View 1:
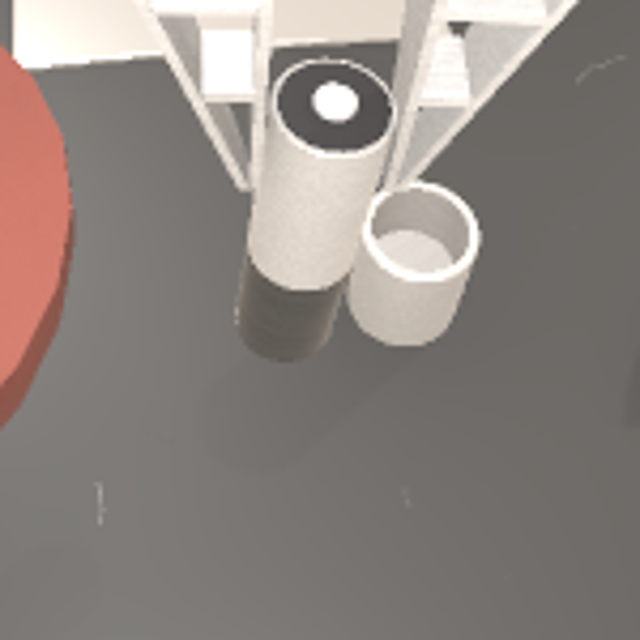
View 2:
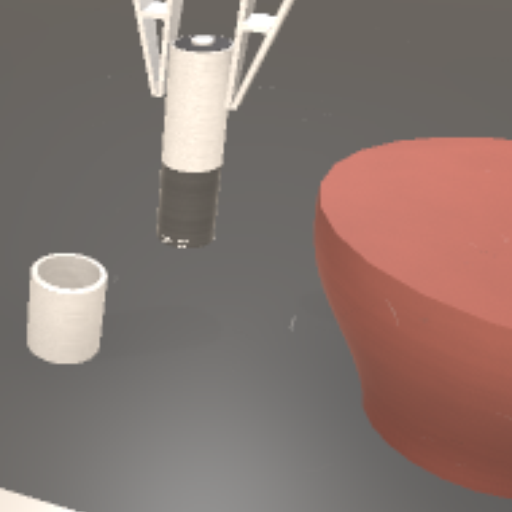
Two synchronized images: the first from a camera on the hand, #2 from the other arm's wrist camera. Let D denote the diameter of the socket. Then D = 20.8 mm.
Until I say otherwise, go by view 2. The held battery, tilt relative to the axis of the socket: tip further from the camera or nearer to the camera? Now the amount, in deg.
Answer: 1° nearer
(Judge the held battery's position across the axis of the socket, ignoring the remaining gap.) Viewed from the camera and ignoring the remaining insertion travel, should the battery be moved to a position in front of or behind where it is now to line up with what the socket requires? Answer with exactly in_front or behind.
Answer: in_front
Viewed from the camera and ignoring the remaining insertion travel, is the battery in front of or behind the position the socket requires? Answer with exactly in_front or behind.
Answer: behind
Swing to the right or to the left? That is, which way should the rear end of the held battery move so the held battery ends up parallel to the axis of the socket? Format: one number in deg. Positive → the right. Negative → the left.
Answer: 3
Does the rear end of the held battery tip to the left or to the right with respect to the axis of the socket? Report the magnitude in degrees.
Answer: 3° left
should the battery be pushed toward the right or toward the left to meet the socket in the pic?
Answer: toward the left
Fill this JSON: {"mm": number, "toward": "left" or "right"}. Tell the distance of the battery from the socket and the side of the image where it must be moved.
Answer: {"mm": 36, "toward": "left"}
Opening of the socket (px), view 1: [420, 229]
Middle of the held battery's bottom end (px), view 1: [283, 319]
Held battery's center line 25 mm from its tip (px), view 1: [299, 250]
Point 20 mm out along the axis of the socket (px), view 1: [436, 174]
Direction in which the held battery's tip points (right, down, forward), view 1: [-0.06, 0.36, 0.93]
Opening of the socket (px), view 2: [68, 271]
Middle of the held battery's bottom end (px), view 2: [184, 235]
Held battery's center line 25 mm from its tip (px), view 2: [191, 166]
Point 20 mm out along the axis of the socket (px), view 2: [73, 219]
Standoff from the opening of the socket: 9 mm
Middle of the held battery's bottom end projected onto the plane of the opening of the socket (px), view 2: [181, 258]
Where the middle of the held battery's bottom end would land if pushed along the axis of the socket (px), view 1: [280, 340]
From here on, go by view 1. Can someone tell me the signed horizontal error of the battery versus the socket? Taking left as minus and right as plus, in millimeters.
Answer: -23 mm
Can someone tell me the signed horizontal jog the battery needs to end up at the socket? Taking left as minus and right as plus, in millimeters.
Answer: +23 mm
